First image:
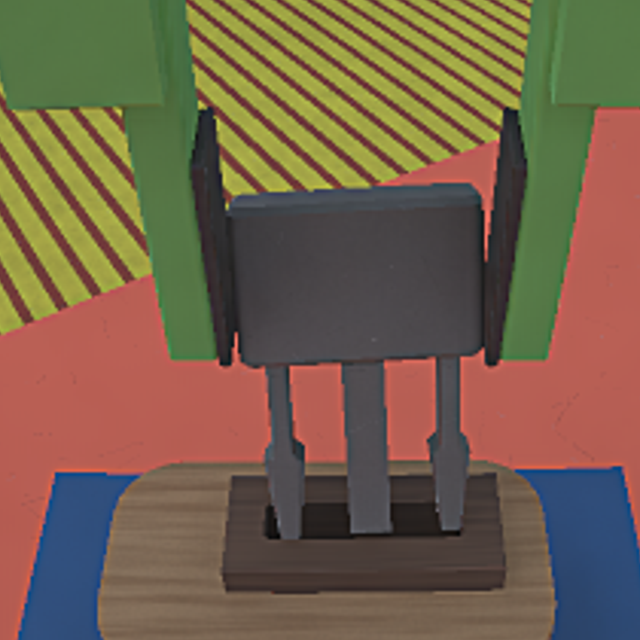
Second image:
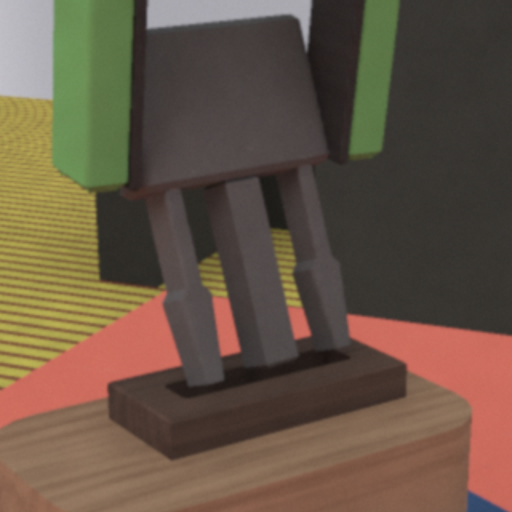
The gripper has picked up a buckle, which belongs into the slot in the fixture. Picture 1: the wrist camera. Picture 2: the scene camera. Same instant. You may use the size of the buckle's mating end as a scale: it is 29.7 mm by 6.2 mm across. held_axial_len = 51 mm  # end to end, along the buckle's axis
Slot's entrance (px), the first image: [363, 520]
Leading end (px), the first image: [370, 523]
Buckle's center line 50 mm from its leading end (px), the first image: [354, 199]
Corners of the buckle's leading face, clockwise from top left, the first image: [282, 517], [456, 507], [461, 529], [280, 539]
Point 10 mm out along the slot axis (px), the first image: [362, 478]
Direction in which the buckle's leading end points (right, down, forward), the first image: [0.05, 0.93, 0.36]
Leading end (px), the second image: [271, 364]
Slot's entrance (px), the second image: [260, 371]
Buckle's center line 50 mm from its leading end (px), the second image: [196, 33]
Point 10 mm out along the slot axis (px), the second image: [259, 308]
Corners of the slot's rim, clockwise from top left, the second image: [161, 385], [327, 345], [353, 358], [185, 399]
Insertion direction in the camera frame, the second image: [0.00, 0.93, 0.38]
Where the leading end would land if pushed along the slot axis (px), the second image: [271, 373]
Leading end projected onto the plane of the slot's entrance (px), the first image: [370, 529]
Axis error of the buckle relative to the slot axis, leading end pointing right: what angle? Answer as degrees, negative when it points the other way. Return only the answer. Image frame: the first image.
+1
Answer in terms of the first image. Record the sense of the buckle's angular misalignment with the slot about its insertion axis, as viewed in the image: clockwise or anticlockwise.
anticlockwise
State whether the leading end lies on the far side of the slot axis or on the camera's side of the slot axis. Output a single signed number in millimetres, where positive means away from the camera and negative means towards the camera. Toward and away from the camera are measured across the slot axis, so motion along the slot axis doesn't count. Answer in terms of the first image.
-1.7
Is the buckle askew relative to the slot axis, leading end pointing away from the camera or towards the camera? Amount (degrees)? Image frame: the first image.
Towards, 21 degrees
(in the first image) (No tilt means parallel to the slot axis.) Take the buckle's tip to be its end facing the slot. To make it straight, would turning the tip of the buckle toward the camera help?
No
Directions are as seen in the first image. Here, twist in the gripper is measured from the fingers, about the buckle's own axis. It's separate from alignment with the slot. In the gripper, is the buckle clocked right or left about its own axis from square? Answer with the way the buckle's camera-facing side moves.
Right
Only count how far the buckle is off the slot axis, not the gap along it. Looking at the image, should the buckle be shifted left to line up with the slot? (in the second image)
Yes
